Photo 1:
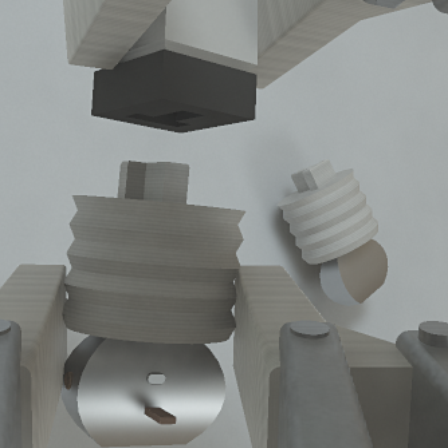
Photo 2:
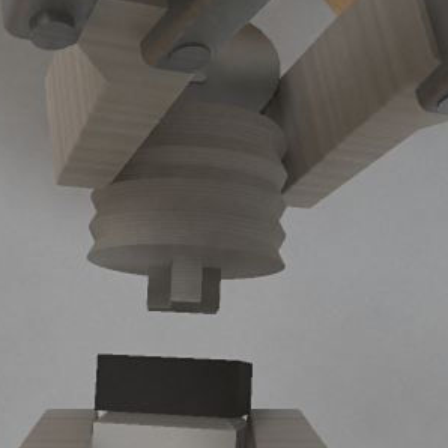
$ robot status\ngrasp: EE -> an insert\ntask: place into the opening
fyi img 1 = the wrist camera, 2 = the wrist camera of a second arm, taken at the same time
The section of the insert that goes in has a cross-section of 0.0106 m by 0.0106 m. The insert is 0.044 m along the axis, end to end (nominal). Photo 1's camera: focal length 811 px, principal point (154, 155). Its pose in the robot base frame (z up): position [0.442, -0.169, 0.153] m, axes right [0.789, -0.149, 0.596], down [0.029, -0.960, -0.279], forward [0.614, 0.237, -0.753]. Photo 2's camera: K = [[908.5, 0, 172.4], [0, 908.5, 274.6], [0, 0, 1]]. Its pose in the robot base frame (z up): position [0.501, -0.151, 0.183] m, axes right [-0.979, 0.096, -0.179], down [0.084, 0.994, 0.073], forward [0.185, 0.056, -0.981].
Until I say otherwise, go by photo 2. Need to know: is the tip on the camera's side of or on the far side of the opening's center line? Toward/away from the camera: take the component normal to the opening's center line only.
far side

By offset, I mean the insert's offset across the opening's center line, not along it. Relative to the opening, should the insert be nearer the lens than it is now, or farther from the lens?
Nearer

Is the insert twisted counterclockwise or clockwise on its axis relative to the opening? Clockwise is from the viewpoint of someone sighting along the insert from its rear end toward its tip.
counterclockwise

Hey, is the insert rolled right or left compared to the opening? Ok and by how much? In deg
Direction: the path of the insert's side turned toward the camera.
13° right

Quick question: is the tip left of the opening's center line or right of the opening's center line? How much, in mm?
0 mm

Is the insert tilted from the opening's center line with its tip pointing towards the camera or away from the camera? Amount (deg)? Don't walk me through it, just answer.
5° towards

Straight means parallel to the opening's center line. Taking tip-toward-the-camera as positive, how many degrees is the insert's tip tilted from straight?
5 degrees
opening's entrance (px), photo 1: (172, 117)
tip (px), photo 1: (163, 163)
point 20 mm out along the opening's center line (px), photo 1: (165, 241)
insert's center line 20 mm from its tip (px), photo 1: (152, 288)
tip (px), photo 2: (183, 307)
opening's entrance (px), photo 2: (179, 358)
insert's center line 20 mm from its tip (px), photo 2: (189, 173)
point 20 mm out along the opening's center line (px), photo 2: (186, 218)
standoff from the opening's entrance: 7 mm
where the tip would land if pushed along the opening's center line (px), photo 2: (181, 359)
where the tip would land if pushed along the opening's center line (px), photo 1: (165, 119)

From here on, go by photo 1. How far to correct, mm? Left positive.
-1 mm

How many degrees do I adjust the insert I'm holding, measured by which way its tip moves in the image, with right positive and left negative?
-2°

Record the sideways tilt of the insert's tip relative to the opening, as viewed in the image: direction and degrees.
Right, 2°
